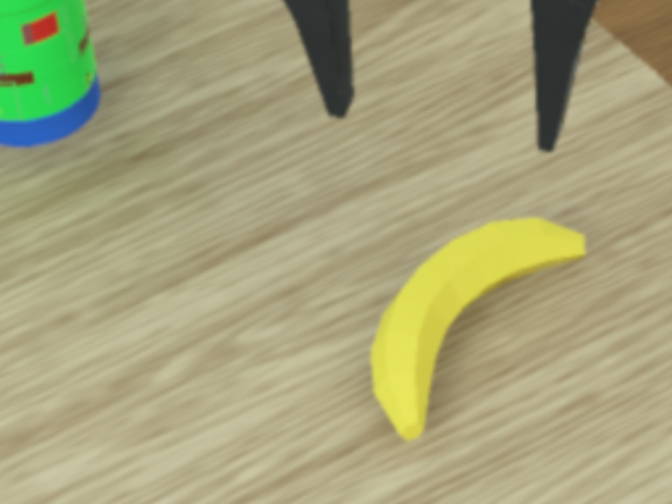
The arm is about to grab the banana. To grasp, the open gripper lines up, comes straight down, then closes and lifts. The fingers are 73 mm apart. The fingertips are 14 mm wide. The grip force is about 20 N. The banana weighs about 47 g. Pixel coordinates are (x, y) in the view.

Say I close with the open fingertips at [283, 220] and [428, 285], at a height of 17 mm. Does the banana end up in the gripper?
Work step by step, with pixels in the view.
Way in: a finger hits the banana at [439, 275].
Answer: No.
